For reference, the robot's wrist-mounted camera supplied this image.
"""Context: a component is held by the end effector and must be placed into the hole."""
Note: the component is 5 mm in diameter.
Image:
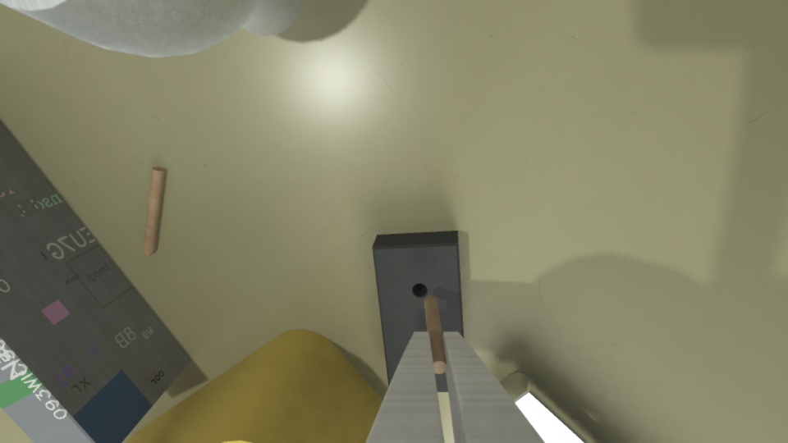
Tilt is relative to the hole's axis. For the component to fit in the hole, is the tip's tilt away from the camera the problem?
No

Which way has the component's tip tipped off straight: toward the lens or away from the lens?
Toward the lens, by 3°.
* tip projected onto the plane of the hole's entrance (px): [430, 289]
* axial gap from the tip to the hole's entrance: 0.7 cm
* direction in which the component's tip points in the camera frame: [0.00, -0.38, 0.92]
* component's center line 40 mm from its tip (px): [438, 363]

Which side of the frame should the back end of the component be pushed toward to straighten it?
Left

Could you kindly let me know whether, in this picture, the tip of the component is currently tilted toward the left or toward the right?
The tip is tilted toward the left.

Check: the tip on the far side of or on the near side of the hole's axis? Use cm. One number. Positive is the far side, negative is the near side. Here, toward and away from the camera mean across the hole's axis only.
-0.1

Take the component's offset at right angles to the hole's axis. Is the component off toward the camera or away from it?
toward
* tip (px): [430, 297]
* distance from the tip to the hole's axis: 0.4 cm
